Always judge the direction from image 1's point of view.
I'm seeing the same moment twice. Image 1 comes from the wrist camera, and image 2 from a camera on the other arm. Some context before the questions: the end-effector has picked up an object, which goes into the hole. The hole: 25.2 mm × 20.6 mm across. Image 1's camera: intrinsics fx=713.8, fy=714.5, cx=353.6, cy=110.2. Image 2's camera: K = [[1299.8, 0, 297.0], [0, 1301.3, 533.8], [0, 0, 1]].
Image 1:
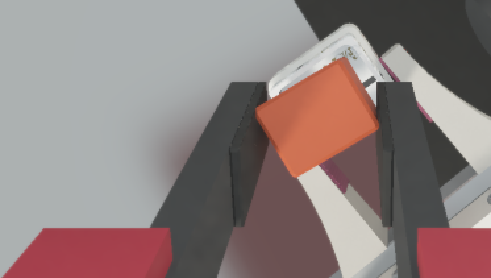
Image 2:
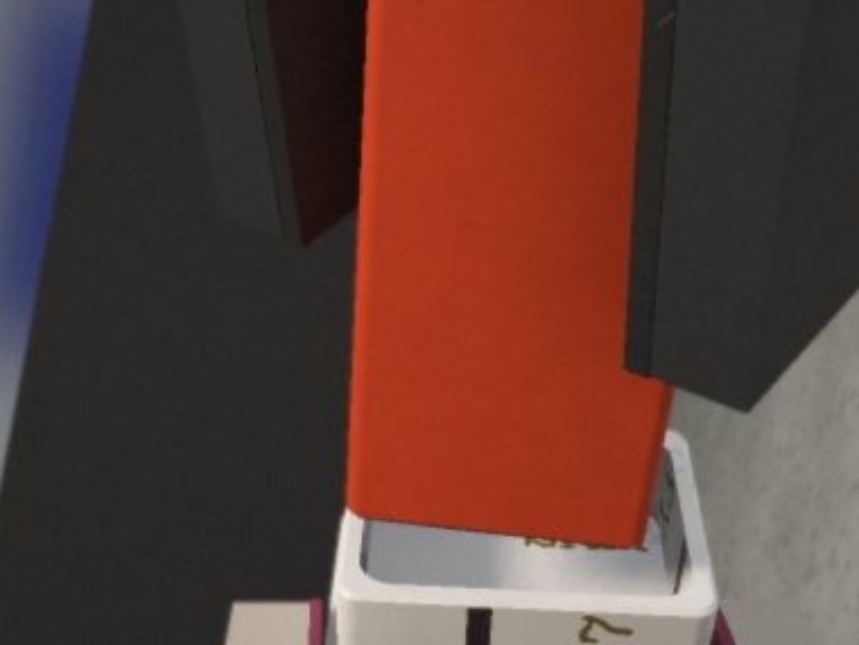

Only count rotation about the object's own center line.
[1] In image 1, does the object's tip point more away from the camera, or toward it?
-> Away
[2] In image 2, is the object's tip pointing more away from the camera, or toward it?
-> Away
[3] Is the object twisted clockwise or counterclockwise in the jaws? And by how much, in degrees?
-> 31° counterclockwise
